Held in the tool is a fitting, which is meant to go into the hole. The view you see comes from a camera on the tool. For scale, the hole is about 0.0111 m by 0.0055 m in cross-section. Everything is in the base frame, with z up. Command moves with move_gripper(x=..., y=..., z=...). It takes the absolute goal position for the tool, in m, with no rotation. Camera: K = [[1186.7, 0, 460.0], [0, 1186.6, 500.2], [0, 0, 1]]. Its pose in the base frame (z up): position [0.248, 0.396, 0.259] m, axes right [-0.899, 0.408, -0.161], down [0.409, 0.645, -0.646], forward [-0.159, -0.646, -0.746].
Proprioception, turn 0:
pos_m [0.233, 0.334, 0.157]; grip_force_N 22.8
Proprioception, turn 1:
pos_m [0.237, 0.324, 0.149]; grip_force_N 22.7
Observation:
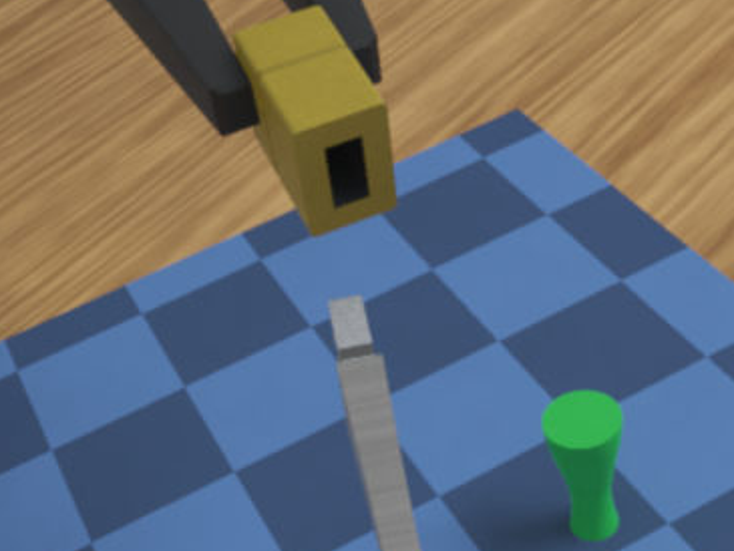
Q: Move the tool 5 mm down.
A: move_gripper(x=0.237, y=0.324, z=0.144)

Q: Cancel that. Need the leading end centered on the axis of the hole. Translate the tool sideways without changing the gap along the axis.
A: move_gripper(x=0.227, y=0.324, z=0.150)
